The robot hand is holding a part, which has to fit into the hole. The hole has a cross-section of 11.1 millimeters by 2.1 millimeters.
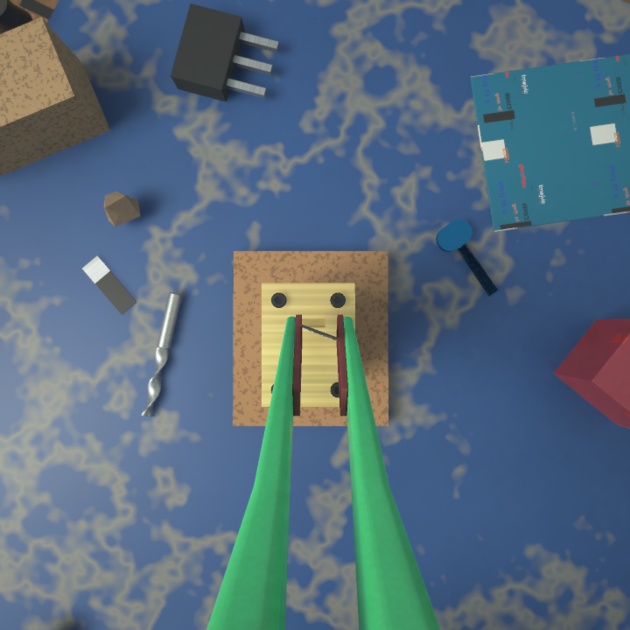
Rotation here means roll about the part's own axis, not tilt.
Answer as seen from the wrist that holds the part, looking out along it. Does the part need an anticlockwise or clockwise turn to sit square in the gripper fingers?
anticlockwise
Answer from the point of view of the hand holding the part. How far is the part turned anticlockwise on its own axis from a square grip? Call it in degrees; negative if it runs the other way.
-20
